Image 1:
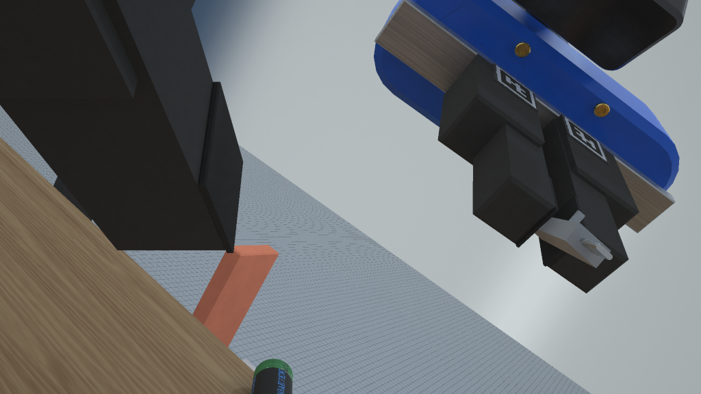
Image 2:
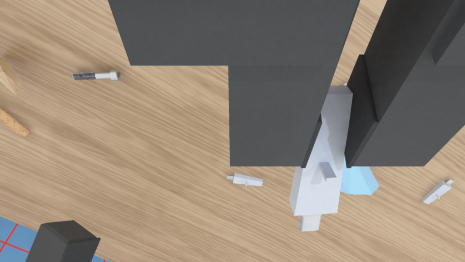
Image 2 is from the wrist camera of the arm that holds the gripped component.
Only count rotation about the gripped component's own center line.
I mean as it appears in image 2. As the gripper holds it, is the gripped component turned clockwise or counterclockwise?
counterclockwise

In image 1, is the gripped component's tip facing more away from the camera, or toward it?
toward
